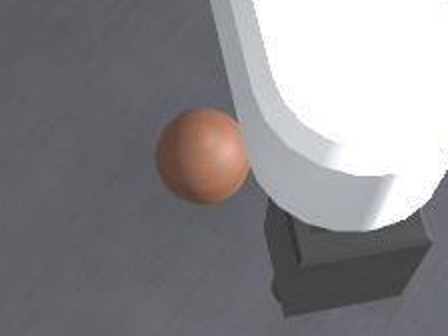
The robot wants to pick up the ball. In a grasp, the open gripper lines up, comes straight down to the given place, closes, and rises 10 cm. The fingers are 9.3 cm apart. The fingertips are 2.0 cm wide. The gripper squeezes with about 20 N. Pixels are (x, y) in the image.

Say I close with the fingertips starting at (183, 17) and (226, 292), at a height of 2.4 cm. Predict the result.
It slips out of the fingers as they lift.
